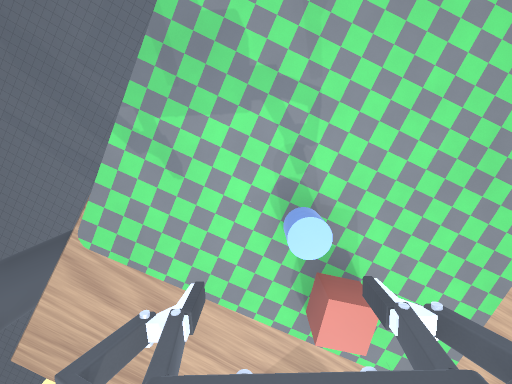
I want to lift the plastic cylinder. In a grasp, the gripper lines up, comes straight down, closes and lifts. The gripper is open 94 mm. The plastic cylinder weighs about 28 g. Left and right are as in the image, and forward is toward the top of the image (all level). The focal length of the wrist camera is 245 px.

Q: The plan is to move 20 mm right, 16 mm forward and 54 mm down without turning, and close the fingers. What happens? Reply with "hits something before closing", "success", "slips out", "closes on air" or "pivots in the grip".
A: success

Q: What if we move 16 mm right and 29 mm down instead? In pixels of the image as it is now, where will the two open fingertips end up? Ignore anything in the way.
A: (236, 268) and (368, 263)

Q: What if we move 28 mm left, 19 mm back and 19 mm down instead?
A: (172, 300) and (308, 296)

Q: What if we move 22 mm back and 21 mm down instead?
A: (212, 303) and (347, 299)

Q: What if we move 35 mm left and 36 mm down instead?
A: (169, 262) and (295, 258)

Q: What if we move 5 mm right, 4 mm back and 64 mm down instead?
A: (227, 252) and (337, 248)

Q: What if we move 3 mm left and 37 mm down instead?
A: (211, 262) and (337, 258)

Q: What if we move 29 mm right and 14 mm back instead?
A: (253, 312) and (409, 308)

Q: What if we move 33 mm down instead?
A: (215, 265) and (343, 261)
